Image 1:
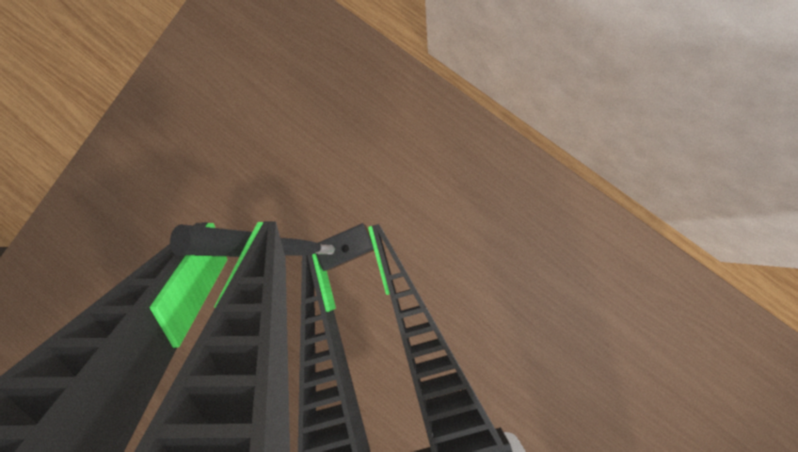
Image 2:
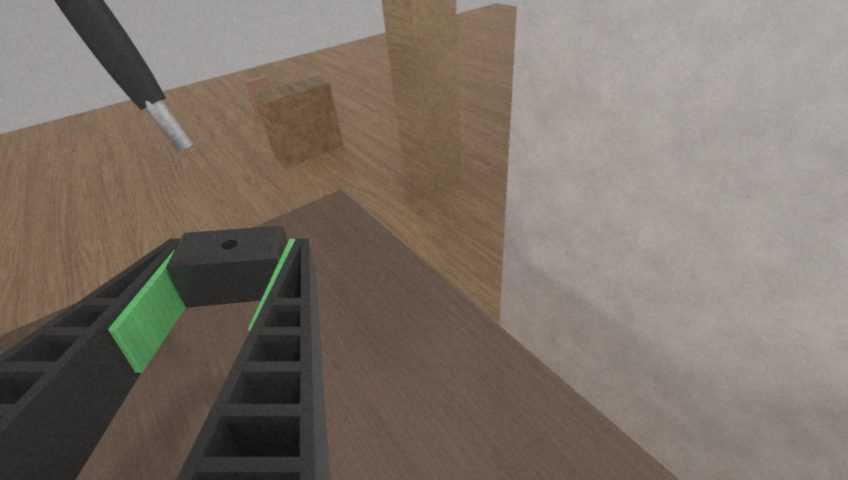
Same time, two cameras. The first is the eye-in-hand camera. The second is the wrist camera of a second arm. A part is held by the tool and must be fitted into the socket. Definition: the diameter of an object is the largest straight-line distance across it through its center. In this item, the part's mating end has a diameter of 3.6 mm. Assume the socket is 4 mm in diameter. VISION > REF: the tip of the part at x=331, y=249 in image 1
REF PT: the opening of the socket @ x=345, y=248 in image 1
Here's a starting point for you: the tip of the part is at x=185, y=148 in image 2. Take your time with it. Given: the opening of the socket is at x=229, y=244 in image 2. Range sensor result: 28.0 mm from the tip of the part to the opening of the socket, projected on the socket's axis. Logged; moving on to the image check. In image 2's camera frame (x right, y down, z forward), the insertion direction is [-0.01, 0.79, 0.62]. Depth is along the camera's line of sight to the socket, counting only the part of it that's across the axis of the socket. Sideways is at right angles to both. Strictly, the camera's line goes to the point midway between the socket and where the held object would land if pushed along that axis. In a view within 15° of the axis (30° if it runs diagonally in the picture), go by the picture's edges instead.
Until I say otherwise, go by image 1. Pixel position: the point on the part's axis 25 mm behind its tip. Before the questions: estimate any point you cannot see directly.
x=289, y=247
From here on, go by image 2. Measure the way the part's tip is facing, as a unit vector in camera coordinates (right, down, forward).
[0.38, 0.80, 0.46]
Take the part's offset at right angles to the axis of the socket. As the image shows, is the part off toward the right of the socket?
No
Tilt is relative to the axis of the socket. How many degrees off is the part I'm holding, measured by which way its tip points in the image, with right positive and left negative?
15°
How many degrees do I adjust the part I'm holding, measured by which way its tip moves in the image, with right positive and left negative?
-15°
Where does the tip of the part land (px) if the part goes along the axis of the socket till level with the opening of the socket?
x=222, y=246
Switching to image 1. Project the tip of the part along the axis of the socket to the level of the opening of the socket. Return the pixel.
x=342, y=251
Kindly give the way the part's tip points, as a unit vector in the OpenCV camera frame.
[0.43, 0.09, 0.90]
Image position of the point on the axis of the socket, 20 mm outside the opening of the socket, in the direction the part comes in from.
x=337, y=247
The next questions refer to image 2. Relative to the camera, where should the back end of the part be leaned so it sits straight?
Toward the camera
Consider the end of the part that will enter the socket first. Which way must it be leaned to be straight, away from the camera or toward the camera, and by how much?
Away from the camera, 19°
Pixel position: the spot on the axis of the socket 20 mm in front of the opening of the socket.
x=205, y=178
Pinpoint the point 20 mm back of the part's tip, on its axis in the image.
x=120, y=57
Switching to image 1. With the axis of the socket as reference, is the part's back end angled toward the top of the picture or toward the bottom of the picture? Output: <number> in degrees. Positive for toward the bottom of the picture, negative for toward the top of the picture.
-1
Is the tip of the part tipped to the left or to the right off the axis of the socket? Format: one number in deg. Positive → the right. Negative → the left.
24
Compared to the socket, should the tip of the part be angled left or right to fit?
Left.
